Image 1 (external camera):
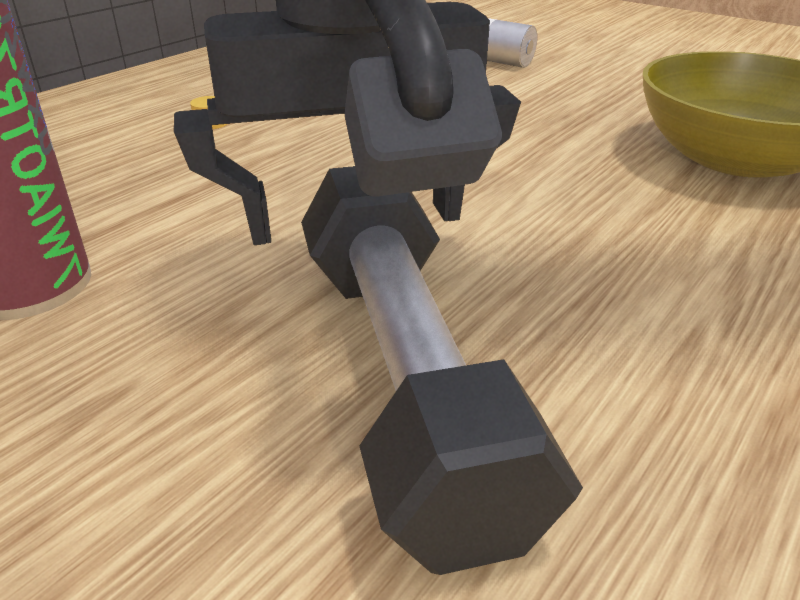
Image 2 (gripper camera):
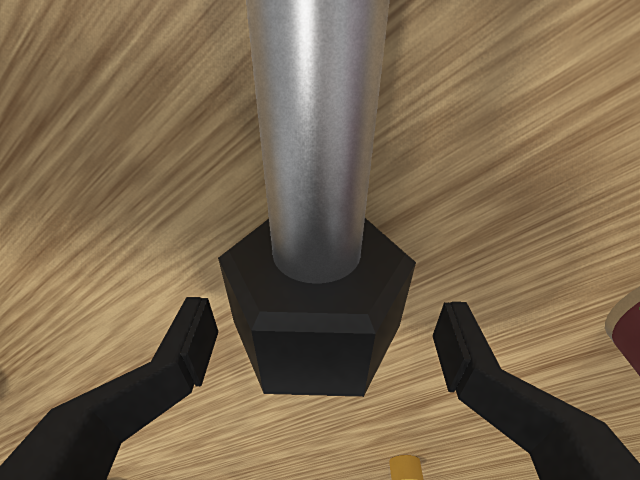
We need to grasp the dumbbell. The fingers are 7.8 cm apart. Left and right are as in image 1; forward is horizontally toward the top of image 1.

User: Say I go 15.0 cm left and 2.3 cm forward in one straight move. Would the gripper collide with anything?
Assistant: Yes.
